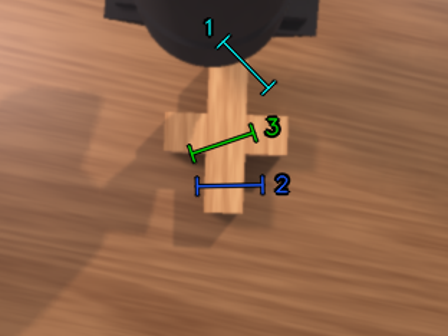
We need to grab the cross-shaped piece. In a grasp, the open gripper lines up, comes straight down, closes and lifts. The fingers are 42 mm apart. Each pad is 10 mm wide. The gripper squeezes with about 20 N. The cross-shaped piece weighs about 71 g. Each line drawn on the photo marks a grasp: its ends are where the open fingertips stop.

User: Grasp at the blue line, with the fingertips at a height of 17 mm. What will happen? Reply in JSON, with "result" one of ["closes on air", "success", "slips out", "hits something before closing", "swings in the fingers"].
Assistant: {"result": "success"}
